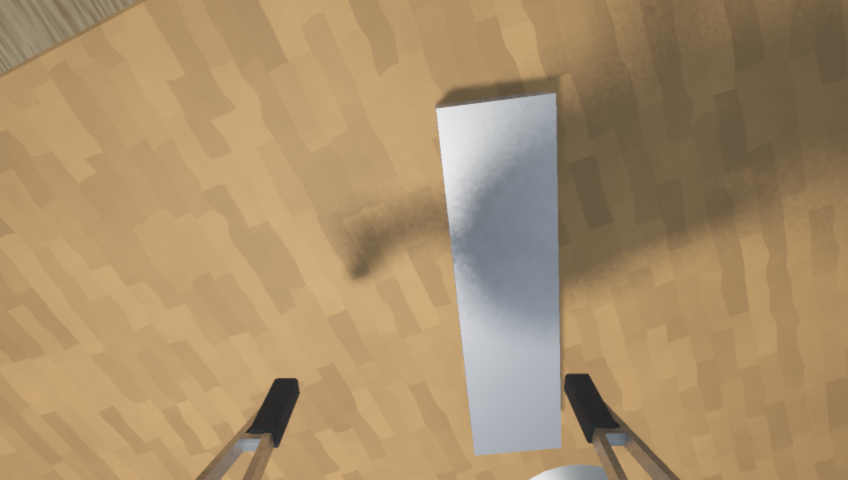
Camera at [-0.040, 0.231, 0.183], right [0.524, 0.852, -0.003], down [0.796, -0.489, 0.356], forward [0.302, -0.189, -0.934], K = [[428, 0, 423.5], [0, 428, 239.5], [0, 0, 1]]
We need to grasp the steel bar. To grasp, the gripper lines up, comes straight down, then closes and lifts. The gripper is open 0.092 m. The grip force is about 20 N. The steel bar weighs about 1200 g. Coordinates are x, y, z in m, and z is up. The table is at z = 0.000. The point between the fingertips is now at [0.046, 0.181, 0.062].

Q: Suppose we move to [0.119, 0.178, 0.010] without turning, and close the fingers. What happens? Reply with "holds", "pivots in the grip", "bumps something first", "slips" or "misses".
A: pivots in the grip

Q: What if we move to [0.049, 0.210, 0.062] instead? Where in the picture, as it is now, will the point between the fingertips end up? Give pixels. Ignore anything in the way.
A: [509, 351]
